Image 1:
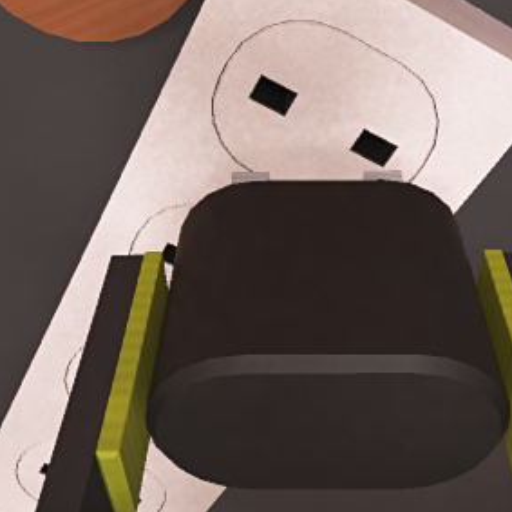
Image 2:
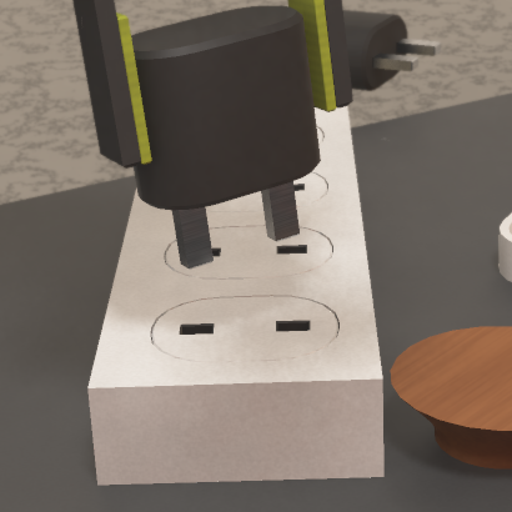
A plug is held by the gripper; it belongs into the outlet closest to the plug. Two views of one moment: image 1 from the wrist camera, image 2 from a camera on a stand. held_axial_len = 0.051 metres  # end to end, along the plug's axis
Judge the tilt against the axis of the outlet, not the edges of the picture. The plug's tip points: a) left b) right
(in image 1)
a

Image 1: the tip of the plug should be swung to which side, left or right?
right

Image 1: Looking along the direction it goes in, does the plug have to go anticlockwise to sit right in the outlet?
No

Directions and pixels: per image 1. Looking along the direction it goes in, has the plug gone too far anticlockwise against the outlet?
Yes

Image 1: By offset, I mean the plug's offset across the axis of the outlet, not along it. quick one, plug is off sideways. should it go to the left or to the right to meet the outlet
to the right

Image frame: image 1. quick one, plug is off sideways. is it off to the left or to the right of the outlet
to the left

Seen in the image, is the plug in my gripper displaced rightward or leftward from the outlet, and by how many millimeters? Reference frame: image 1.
Leftward, 0.8 mm

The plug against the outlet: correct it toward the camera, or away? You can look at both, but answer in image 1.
toward the camera

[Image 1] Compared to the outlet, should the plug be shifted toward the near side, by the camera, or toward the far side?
Toward the near side, 1.5 mm.

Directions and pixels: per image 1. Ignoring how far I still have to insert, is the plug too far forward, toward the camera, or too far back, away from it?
It's too far back.

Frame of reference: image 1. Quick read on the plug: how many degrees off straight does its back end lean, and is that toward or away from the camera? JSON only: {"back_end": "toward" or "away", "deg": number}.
{"back_end": "away", "deg": 4}
